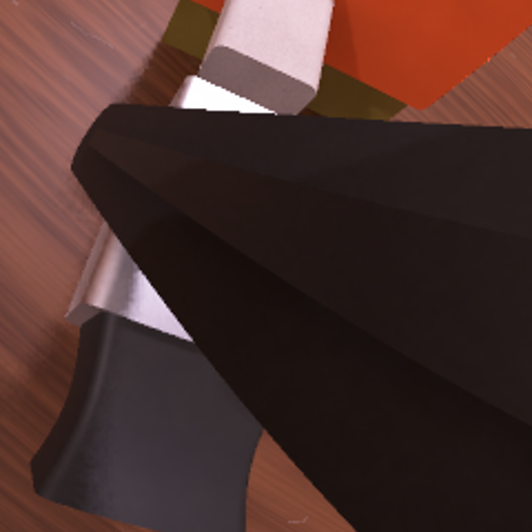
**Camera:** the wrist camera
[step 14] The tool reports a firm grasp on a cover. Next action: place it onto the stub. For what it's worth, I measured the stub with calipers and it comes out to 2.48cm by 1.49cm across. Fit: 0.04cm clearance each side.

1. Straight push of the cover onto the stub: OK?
No. Shift the cover 1.6 mm further from the camera. Then push it straight on.

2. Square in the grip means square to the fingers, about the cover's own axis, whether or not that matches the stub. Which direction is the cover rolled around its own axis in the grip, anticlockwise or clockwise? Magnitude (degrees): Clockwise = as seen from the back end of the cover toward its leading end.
17° anticlockwise

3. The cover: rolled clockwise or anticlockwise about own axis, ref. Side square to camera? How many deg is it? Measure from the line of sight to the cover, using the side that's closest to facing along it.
15° clockwise

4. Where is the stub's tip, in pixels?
[256, 84]

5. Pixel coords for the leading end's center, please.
[243, 132]

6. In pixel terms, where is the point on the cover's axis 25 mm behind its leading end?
[210, 244]

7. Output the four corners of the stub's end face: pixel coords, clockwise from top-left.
[216, 41], [321, 90], [290, 121], [194, 77]

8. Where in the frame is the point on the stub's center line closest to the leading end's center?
[241, 135]

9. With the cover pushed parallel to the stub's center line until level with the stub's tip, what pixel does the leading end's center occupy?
[258, 80]
